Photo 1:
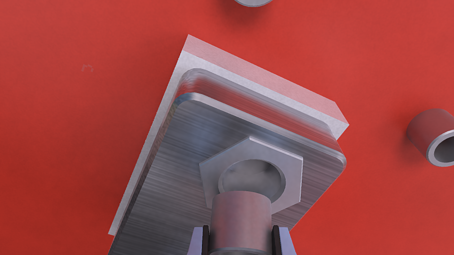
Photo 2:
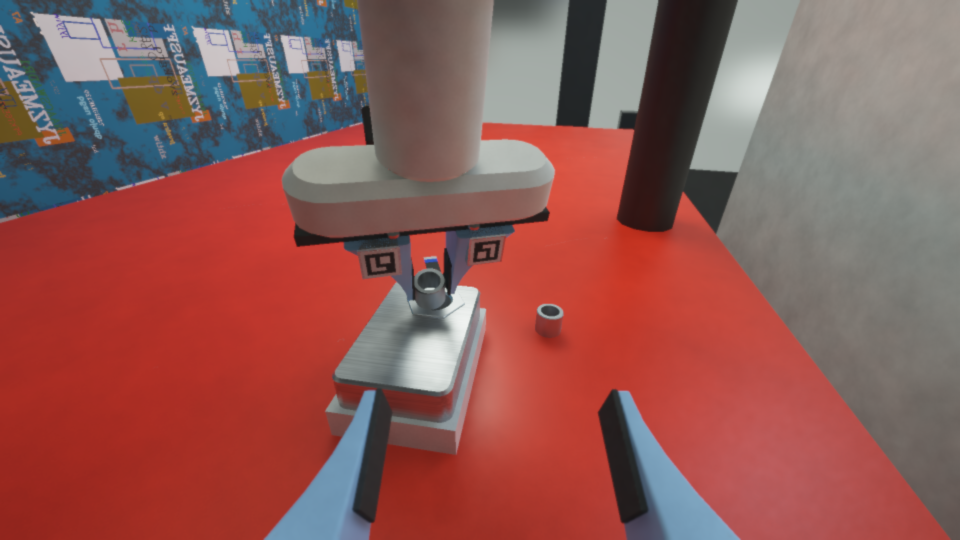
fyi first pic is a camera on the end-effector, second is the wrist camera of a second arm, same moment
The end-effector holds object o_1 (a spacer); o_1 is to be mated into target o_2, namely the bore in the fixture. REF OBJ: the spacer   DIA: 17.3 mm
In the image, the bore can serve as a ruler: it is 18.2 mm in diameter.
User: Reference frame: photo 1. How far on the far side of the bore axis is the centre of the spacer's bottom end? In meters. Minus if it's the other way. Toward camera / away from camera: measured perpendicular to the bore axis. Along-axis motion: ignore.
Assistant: 0.0024

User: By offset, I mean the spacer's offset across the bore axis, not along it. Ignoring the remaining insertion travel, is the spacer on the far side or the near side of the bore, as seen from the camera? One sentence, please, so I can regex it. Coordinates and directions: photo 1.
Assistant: It is on the far side.

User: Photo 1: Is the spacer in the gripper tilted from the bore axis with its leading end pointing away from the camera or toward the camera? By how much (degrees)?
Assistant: 22° toward

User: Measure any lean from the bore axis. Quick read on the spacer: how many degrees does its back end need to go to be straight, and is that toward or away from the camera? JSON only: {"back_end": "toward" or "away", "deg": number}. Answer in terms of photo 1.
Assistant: {"back_end": "toward", "deg": 22}

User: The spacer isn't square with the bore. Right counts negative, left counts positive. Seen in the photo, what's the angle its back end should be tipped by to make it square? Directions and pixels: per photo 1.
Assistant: -5°

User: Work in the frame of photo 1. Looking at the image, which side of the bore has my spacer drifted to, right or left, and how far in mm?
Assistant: Left, 3.5 mm

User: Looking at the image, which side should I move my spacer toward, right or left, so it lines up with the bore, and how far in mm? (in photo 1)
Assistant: Right, 3.5 mm
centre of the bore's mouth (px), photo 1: (251, 185)
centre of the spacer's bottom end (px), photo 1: (241, 202)
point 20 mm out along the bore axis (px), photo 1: (257, 241)
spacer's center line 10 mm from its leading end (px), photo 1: (240, 237)
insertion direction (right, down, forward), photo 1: [0.00, -0.54, 0.84]
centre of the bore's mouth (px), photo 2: (435, 299)
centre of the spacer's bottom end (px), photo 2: (430, 296)
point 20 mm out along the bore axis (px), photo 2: (433, 269)
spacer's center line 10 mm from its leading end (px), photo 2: (429, 286)
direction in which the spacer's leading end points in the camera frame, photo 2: [-0.07, 0.61, 0.79]
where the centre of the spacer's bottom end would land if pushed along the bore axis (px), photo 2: (430, 303)
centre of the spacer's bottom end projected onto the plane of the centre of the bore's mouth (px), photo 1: (240, 191)

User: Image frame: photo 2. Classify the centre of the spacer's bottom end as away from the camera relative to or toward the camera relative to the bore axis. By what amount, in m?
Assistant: 0.0031 m toward

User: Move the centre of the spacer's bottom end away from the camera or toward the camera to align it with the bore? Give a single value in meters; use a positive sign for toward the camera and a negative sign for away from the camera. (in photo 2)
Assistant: -0.0031
